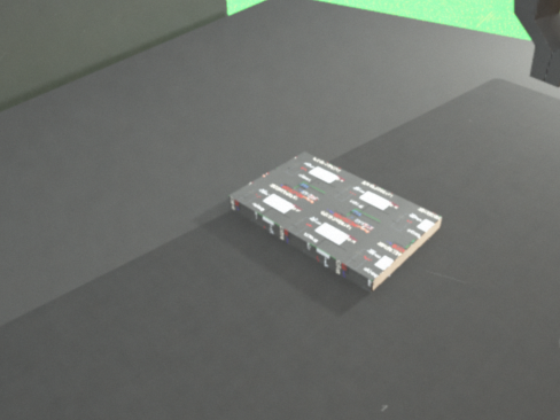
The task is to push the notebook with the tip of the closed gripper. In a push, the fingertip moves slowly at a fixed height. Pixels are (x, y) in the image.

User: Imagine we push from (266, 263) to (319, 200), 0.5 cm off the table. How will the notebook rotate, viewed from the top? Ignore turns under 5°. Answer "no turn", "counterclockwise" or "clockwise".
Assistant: clockwise
